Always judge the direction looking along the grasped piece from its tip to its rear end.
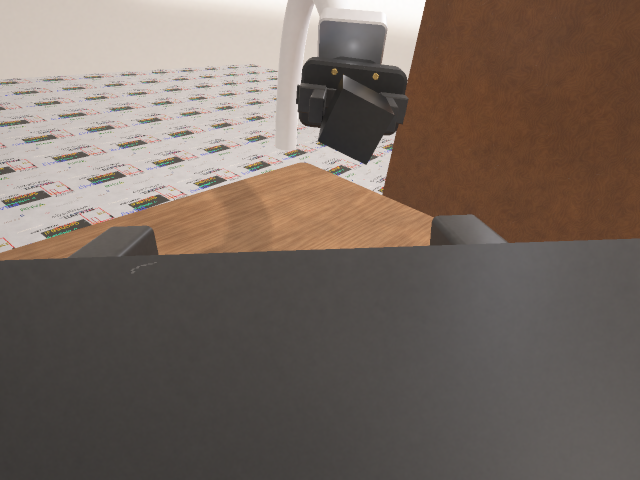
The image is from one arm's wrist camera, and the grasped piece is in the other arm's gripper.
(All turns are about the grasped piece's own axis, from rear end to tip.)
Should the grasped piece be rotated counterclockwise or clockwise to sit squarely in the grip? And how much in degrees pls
counterclockwise, 20°
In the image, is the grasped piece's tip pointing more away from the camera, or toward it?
toward
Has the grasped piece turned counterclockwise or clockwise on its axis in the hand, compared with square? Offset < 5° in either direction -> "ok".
clockwise
